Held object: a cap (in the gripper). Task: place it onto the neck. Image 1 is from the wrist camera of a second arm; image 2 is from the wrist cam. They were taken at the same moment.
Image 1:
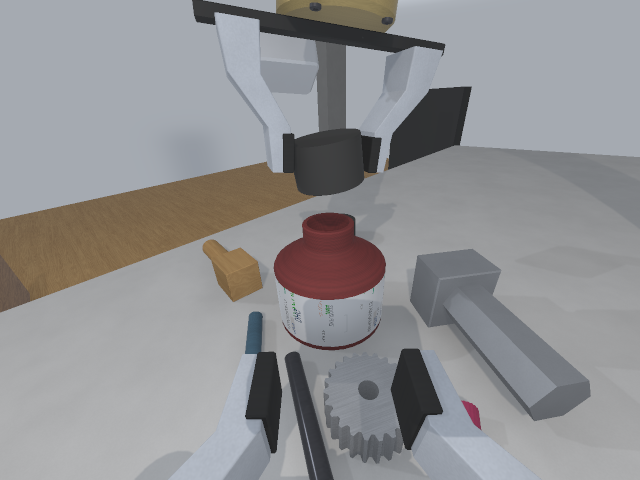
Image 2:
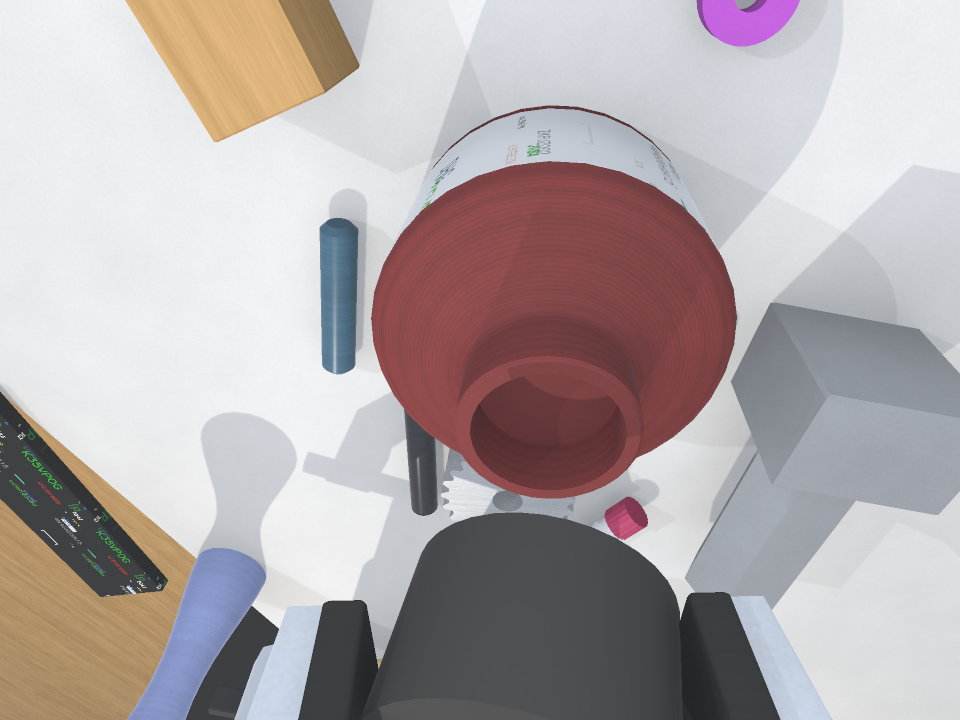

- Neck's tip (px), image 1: [327, 221]
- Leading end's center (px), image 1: [330, 182]
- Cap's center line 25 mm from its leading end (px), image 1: [324, 141]
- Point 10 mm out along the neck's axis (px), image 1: [327, 208]
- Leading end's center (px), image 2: [543, 599]
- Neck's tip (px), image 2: [547, 436]
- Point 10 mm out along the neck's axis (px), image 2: [547, 472]
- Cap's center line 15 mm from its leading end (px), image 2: [527, 690]
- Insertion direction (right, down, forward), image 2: [0.09, -0.57, 0.81]
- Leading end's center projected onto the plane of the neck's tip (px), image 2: [544, 465]
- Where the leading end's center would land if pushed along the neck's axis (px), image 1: [331, 226]
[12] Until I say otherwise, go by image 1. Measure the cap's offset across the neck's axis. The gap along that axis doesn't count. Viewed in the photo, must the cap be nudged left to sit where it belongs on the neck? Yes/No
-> Yes
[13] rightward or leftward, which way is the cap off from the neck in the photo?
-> rightward
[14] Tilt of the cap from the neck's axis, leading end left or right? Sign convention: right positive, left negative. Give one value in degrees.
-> 7
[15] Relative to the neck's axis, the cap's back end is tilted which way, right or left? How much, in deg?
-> Left, 7°
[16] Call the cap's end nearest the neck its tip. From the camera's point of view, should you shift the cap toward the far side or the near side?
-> The far side
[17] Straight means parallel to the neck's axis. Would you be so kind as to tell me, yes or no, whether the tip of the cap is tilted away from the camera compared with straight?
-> Yes
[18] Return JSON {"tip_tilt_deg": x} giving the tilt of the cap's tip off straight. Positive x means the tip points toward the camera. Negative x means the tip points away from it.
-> {"tip_tilt_deg": -4}
